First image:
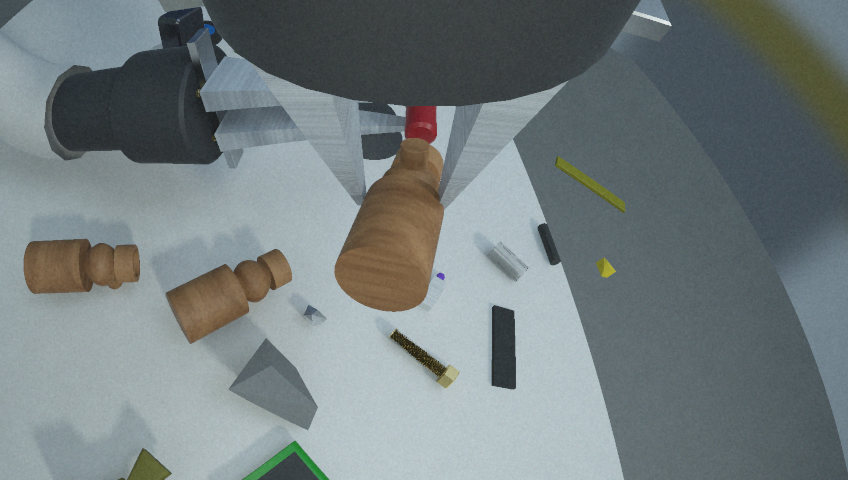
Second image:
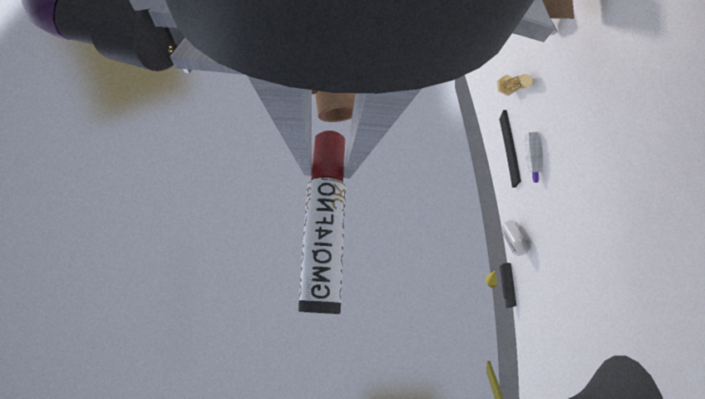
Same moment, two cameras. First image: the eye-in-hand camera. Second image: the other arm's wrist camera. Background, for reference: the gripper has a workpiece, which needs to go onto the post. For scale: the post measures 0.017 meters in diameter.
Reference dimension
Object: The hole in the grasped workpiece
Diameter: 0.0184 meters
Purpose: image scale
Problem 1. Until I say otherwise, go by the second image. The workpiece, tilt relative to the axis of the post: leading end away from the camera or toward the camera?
Away

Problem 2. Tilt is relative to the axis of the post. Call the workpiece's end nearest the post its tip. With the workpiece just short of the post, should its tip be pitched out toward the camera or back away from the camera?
Out toward the camera

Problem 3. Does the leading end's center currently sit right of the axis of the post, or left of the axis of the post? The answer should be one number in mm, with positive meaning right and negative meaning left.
4.1

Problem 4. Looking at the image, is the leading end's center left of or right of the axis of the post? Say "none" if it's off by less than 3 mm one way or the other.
Right

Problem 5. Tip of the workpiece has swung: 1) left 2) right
2

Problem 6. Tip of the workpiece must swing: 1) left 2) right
1
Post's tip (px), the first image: (420, 136)
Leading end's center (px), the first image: (419, 162)
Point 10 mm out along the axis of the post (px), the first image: (420, 149)
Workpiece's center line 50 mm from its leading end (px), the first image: (397, 227)
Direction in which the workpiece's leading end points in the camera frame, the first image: [0.17, -0.68, 0.71]
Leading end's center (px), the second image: (339, 114)
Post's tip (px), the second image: (330, 136)
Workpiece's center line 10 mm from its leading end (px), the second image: (336, 98)
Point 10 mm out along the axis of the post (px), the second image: (331, 121)
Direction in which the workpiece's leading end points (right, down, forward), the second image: [0.15, 0.98, -0.13]
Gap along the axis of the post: 14.9 mm
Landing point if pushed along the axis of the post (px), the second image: (337, 136)
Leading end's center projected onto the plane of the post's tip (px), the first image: (419, 142)

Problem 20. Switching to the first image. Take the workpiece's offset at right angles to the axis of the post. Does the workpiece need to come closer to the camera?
Yes.
